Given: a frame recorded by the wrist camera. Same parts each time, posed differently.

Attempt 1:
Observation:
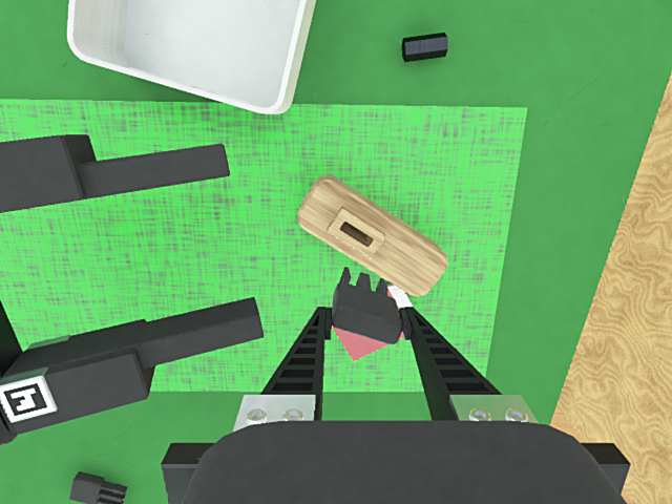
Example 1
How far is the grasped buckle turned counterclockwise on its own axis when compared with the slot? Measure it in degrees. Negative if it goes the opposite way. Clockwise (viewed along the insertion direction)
14

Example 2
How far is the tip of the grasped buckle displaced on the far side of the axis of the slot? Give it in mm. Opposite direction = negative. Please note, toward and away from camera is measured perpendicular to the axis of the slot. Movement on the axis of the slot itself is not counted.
1

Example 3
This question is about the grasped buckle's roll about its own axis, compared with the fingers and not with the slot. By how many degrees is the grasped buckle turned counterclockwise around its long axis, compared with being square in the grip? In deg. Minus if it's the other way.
-19

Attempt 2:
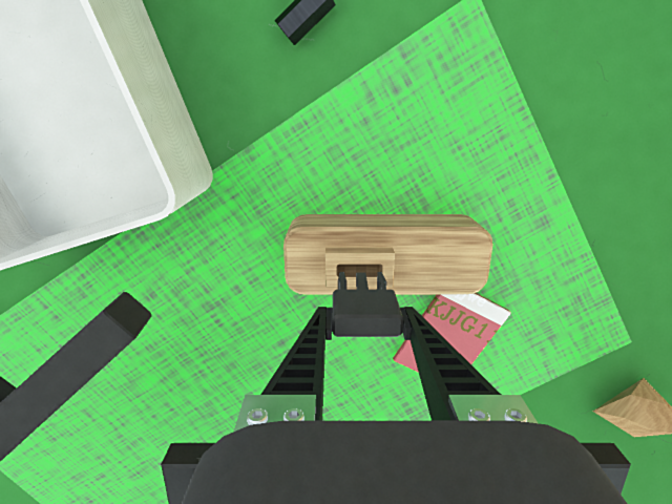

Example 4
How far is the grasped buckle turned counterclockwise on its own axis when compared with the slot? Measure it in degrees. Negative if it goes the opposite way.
0

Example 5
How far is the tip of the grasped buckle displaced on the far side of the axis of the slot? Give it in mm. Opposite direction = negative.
0

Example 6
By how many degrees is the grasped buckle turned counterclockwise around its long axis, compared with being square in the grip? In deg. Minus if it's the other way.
0

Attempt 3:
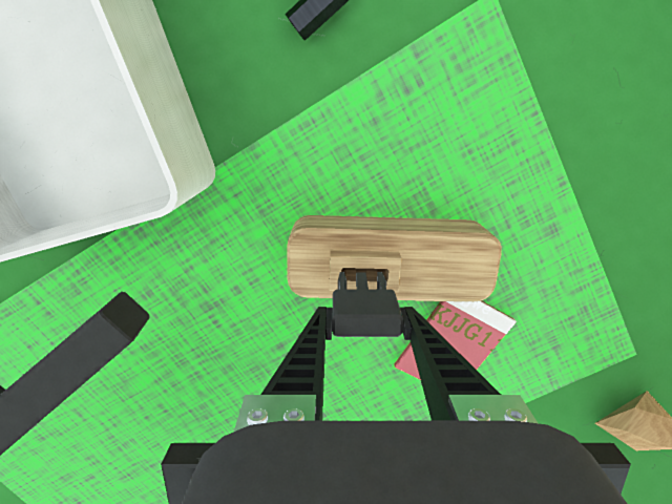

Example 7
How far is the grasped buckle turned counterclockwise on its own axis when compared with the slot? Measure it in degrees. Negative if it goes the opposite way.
2

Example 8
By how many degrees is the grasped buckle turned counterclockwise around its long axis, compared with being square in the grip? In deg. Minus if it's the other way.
0
